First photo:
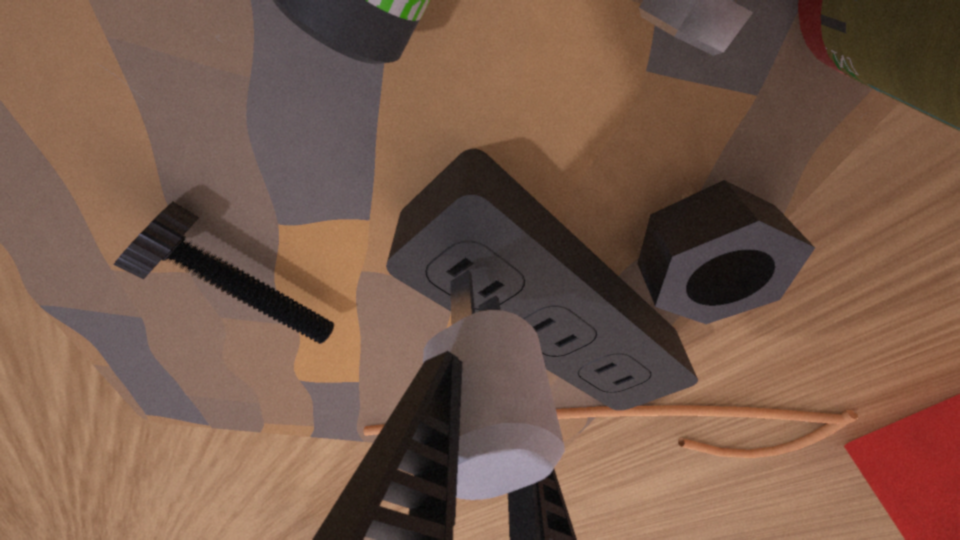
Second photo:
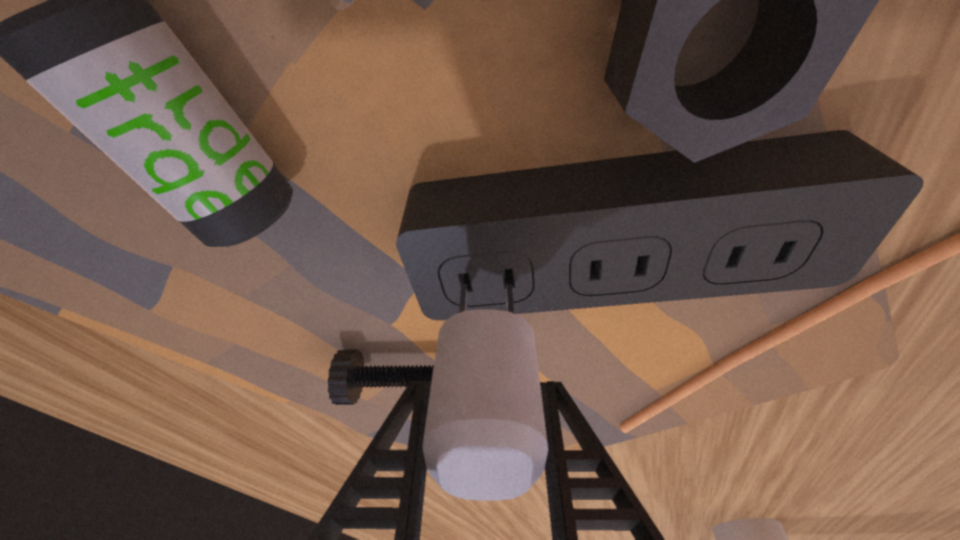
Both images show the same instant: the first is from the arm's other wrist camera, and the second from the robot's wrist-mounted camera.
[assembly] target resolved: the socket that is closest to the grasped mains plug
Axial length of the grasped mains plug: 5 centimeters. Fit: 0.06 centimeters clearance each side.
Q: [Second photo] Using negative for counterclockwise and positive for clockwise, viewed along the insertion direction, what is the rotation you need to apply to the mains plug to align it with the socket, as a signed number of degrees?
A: -8°
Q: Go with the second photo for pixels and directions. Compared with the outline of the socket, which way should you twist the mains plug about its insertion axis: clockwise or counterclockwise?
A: Twist it counterclockwise.
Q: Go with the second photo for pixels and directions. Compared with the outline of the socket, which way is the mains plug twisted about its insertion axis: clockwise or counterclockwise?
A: It's twisted clockwise.
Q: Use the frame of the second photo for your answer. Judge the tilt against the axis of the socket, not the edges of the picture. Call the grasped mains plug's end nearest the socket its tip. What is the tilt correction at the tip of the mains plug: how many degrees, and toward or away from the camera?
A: 6° toward the camera
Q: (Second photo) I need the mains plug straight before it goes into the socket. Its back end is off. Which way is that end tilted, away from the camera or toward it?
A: Toward the camera.
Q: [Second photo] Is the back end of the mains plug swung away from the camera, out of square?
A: No
